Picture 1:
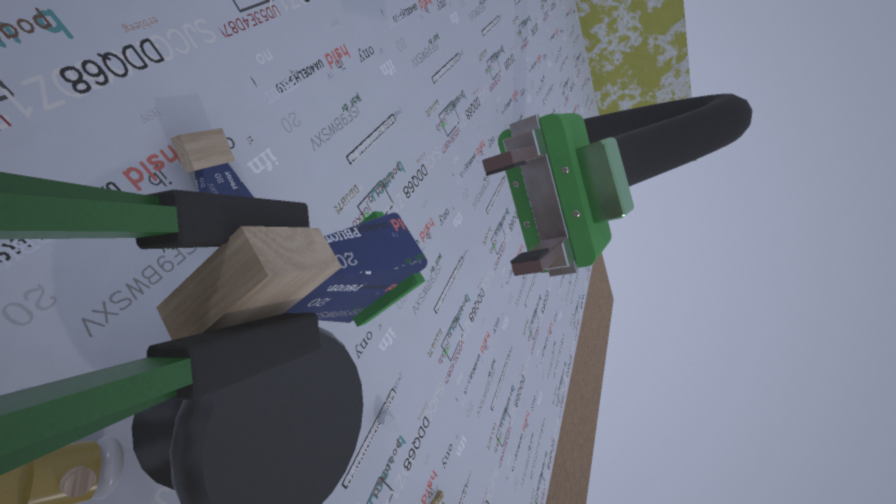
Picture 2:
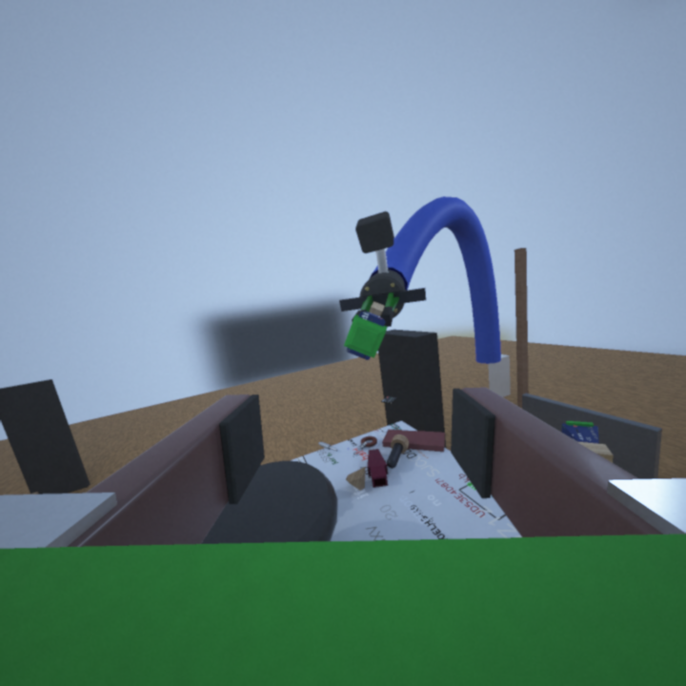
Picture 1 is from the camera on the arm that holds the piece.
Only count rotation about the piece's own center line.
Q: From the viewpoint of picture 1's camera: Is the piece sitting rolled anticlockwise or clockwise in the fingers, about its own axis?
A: anticlockwise

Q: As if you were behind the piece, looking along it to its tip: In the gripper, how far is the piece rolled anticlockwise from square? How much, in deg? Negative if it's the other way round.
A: 30

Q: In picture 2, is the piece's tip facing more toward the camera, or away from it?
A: toward

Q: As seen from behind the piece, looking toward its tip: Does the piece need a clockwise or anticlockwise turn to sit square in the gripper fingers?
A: clockwise
